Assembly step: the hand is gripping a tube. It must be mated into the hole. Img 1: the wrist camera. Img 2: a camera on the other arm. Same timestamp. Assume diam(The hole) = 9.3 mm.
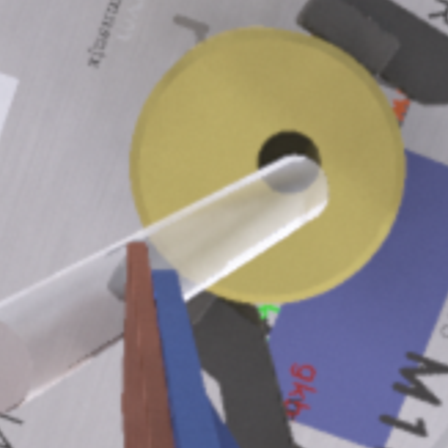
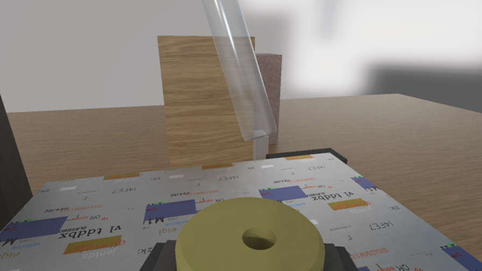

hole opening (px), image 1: x=289, y=162
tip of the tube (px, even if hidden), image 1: x=300, y=187
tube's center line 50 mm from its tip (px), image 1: x=123, y=288
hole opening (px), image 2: x=259, y=237
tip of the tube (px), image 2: x=260, y=136
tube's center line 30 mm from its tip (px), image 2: x=224, y=13
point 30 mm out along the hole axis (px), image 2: x=261, y=131
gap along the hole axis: 29 mm
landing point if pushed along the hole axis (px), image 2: x=258, y=238
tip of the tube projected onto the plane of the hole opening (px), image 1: x=289, y=164

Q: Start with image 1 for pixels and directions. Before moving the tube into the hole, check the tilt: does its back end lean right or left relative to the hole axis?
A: left

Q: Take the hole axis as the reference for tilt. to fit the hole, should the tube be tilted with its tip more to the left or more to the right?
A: left

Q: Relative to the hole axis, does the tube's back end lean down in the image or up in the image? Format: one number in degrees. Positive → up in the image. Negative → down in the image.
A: -5

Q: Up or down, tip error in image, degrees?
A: Up 5°

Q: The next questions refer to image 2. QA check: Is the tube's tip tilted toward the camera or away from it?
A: The tip is tilted 15° toward the camera.
